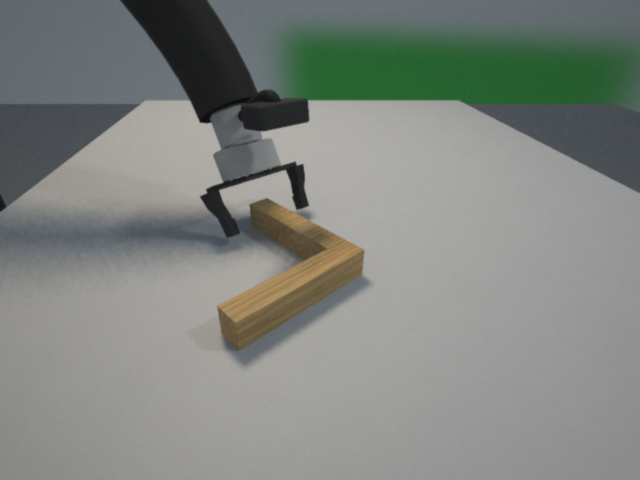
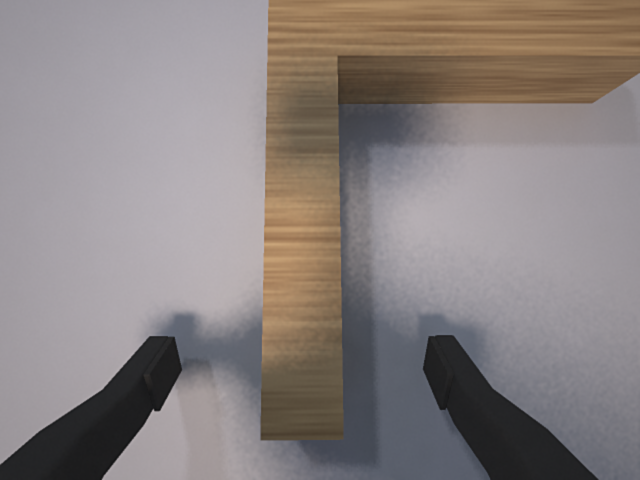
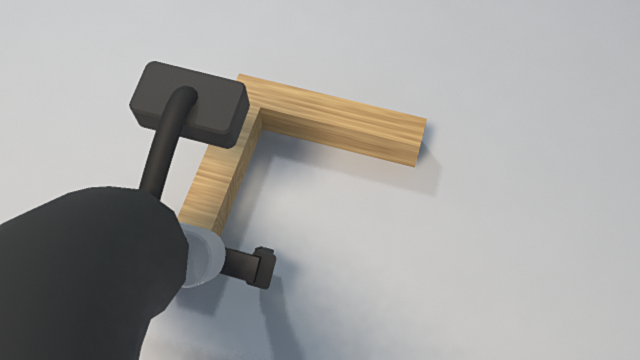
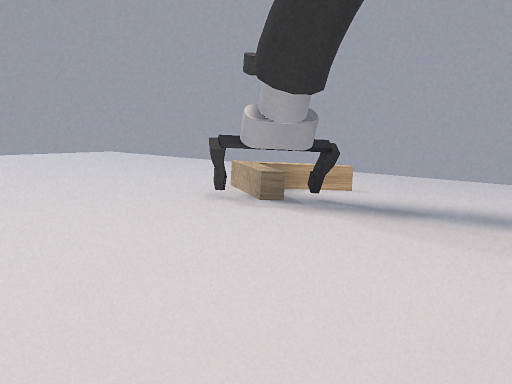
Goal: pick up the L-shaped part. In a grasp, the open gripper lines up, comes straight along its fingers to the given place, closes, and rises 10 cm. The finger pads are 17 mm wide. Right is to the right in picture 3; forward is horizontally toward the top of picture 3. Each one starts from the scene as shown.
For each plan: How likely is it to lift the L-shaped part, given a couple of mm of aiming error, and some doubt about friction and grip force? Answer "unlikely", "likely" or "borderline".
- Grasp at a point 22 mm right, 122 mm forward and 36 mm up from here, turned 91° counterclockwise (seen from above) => unlikely
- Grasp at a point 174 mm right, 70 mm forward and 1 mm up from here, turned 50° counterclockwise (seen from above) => unlikely
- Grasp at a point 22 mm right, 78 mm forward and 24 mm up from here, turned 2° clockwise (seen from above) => borderline
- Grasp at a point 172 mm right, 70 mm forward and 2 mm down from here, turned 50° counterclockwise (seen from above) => unlikely
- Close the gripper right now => likely
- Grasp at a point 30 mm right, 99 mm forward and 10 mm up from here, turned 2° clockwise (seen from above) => likely
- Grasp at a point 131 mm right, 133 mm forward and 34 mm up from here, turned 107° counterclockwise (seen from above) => unlikely
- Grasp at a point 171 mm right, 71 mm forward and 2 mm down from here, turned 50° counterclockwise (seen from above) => unlikely
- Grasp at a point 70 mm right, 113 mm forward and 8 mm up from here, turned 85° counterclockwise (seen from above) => likely
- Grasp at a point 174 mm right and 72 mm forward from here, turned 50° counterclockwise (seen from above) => unlikely
